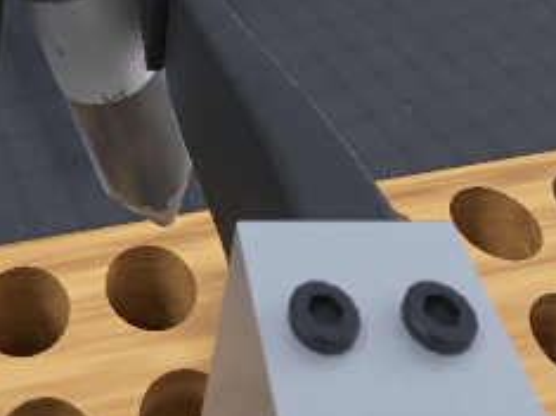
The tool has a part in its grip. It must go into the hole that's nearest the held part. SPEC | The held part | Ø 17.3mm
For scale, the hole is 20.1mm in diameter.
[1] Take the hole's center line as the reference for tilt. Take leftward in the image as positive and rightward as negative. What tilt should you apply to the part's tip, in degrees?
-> 17°
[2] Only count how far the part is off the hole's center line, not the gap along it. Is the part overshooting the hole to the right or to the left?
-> right
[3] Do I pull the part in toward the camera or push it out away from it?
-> Push it out away from the camera, 4.4 mm.
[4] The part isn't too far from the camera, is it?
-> No, it isn't.
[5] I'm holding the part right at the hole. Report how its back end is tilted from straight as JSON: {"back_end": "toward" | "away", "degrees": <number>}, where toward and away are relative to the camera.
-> {"back_end": "toward", "degrees": 3}
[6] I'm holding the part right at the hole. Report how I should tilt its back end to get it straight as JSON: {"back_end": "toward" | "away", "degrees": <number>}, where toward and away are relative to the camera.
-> {"back_end": "away", "degrees": 3}
